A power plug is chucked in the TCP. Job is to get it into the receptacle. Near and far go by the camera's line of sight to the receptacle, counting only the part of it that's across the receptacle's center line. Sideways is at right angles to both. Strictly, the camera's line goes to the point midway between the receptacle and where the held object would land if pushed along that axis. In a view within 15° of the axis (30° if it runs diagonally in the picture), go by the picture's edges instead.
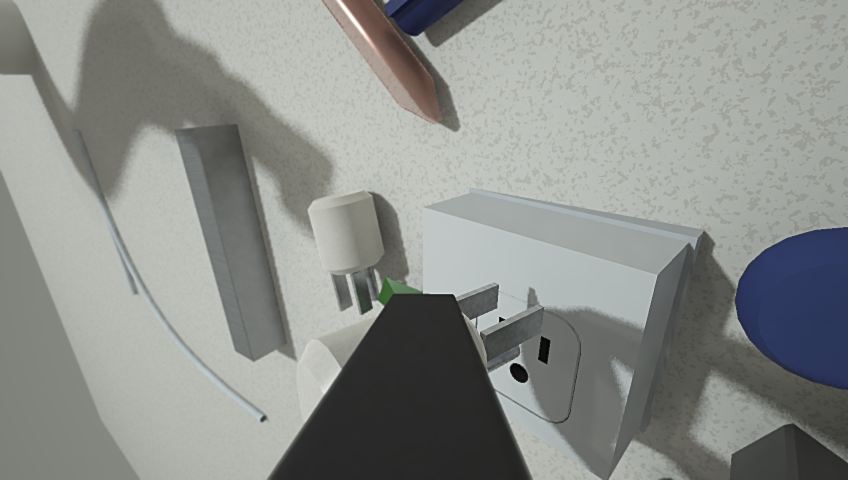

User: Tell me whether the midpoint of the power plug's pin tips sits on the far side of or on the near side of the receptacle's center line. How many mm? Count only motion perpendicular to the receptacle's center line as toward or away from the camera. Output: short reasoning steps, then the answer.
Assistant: Tip at [515, 325], receptacle at [520, 355]
Gap along the axis ≈ 11.2 mm
Pushed straight in, it lands at [540, 307]
Its miss has a component of 46.2 px to the near side
Scale that way ≈ 2.87 px/mm
Offset = 46.2 / 2.87 = 16.1 mm
So: 16.1 mm to the near side
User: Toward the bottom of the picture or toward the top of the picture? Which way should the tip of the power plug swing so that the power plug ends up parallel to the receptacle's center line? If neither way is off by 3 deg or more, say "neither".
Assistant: Up
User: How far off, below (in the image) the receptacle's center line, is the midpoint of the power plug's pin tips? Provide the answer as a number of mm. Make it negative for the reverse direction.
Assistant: -6.2
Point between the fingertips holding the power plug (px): [424, 368]
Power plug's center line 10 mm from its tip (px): [484, 340]
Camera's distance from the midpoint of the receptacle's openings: 11.5 cm
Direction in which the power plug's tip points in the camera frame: [0.80, -0.21, 0.57]
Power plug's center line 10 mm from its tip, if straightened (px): [490, 344]
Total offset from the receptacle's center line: 17.3 mm
